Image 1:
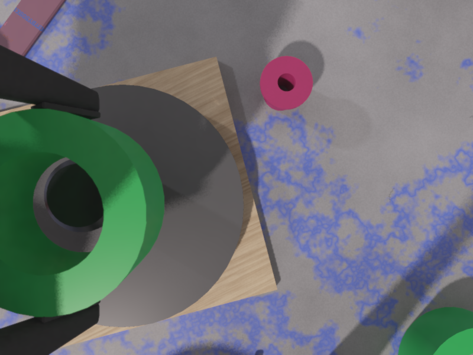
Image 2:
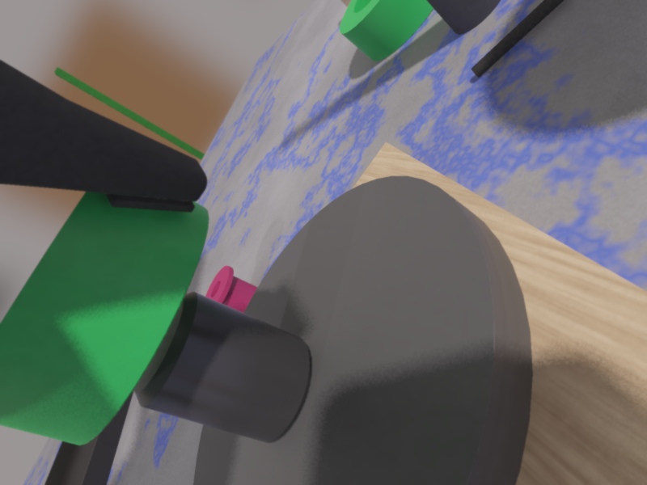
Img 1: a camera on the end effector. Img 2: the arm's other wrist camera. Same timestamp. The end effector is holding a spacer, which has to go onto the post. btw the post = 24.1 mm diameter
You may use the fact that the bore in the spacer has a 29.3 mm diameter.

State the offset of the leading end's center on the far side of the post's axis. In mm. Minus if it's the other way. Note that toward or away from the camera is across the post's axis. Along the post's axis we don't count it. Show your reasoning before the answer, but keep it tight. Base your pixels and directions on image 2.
Image 2: leading end at [143, 313], post at [158, 342]
Image 1: leading end at [82, 203], post at [78, 195]
Let g be the gap along the axis, d the offset away from image 2's camera, and s the offset downward in image 2
s ≈ -4.2 mm
In image 2 it looks 5.1 mm out along the axis: 0.98 g + 0.2 d = 5.1
In image 1 it looks -0.7 mm out along the axis: 0.45 g - 0.65 d + 0.61 s = -0.7
Solving: g = 5.1 mm, d = 0.6 mm
=> 0.6
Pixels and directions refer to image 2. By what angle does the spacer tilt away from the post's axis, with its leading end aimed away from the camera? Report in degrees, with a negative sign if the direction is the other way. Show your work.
If it were straight, the spacer would be seen about 81° from end-on
It's seen about 80° from end-on
Its rear end leans 81 - 80 = 1° nearer to the camera, so its leading end points further from the camera
=> 1
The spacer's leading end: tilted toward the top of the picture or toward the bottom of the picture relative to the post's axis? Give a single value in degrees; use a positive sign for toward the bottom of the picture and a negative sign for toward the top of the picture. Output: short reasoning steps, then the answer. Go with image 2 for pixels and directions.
Leading end at [143, 313]
10 mm back along its center line: [93, 292]
If it were straight, that would be at [93, 293]
The difference has a component of 1.3 px toward the top of the picture
At about 5.51 px/mm, that's 1.3 / 5.51 = 0.2 mm
Its rear end leans asin(0.2 / 10) = 1° that way, so its leading end points toward the bottom of the picture
=> 1
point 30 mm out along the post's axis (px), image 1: [8, 203]
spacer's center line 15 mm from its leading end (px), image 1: [52, 211]
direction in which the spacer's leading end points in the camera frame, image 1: [-0.01, -0.04, 1.00]
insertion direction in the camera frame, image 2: [0.79, 0.45, 0.43]
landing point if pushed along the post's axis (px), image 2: [167, 322]
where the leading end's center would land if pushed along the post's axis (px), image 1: [90, 202]
